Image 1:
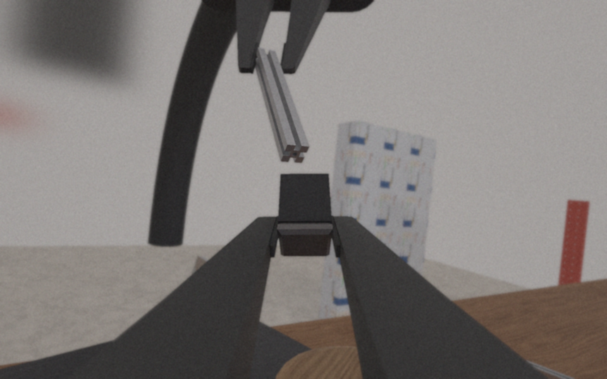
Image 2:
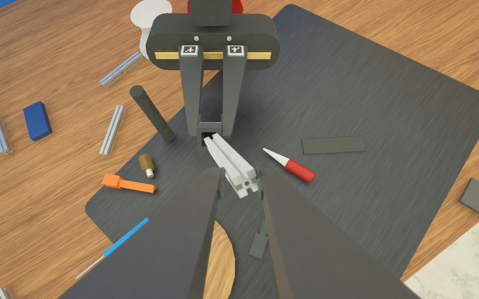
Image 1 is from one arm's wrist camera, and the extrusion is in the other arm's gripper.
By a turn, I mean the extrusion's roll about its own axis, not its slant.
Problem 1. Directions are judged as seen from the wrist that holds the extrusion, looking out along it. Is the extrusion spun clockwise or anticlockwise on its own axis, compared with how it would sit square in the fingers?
anticlockwise

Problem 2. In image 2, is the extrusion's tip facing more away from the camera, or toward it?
away
